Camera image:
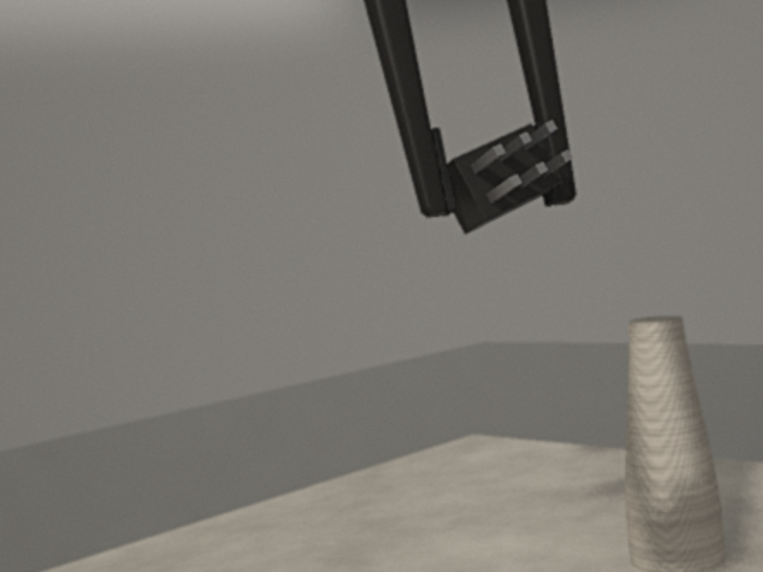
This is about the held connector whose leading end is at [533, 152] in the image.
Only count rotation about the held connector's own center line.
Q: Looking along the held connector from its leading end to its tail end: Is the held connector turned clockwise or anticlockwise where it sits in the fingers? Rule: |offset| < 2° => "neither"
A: anticlockwise
